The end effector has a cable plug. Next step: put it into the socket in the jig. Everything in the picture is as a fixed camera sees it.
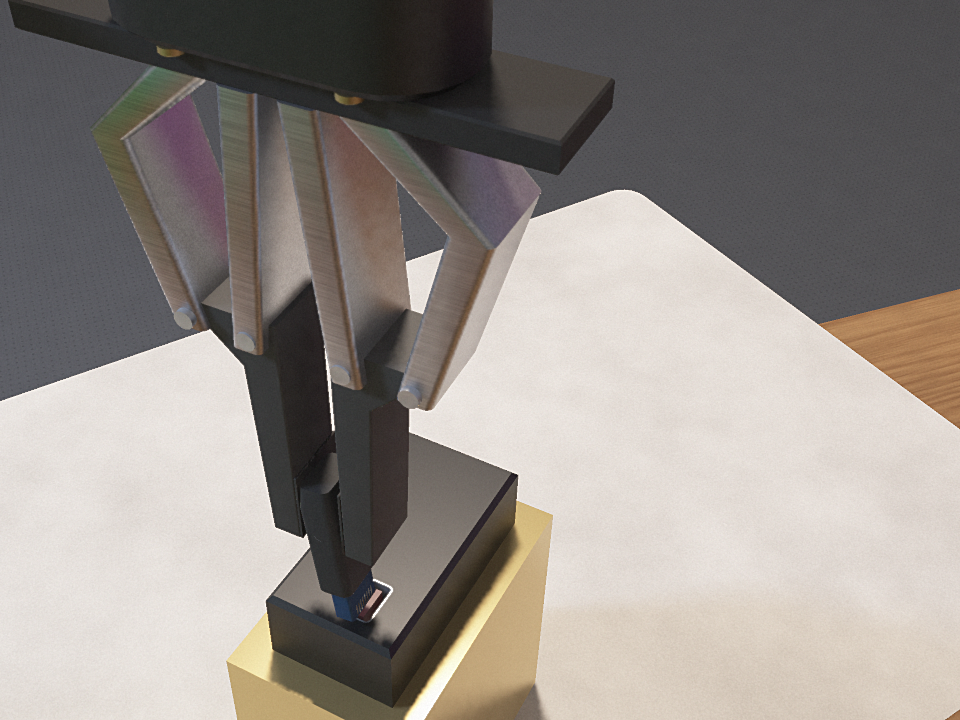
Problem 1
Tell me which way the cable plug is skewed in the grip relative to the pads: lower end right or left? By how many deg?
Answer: 8 degrees right

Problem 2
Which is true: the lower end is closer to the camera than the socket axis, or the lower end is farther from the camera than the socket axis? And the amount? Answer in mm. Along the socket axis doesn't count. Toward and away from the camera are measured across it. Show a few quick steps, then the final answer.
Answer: Lower end at (356, 603), socket at (370, 600)
Gap along the axis ≈ 4.0 mm
Pushed straight in, it lands at (356, 613)
Its miss has a component of 11.1 px closer to the camera
Scale that way ≈ 3.18 px/mm
Offset = 11.1 / 3.18 = 3.5 mm
Final answer: 3.5 mm closer

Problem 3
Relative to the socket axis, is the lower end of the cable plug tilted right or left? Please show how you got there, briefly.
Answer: Lower end at (356, 603)
30 mm back along its center line: (337, 517)
If it were straight, that would be at (351, 523)
The difference has a component of 14.2 px left
At about 4.29 px/mm, that's 14.2 / 4.29 = 3.3 mm
Its rear end leans asin(3.3 / 30) = 6° that way, so its lower end points right
Final answer: right

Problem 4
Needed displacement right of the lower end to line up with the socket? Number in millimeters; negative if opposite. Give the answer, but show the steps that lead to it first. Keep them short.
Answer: Lower end at (356, 603), socket at (370, 600)
Gap along the axis ≈ 4.0 mm
Pushed straight in, it lands at (356, 613)
Its miss has a component of 13.8 px left
Scale that way ≈ 3.96 px/mm
Offset = 13.8 / 3.96 = 3.5 mm
Final answer: 3.5

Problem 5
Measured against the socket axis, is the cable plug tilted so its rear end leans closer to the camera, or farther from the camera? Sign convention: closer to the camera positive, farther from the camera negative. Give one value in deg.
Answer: -5

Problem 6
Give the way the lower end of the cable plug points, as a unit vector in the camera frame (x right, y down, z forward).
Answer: [0.09, 0.80, 0.60]
